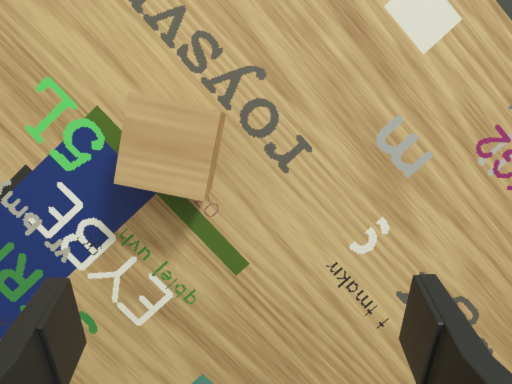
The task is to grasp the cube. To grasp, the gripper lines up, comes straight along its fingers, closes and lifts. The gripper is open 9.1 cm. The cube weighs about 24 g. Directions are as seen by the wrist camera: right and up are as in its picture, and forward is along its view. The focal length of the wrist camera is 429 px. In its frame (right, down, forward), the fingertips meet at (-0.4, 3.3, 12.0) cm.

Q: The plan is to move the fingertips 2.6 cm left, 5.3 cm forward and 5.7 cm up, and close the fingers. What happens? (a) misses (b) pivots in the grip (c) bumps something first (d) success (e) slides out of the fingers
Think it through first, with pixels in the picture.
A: Open fingertips: (67, 131) and (294, 130)
Their height above the table: 2.0 cm
Way in: clear.
The fingers overlap it by 2.0 cm from their tips.
Width at the pads: 3.8 cm
Once gripped, the pads press on it head-on.
Weight: about 24 g
Center of mass: (174, 145)
The pads can hold that.
Answer: d

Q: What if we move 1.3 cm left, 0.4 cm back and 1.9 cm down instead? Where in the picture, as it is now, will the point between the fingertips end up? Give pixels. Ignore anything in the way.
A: (193, 382)
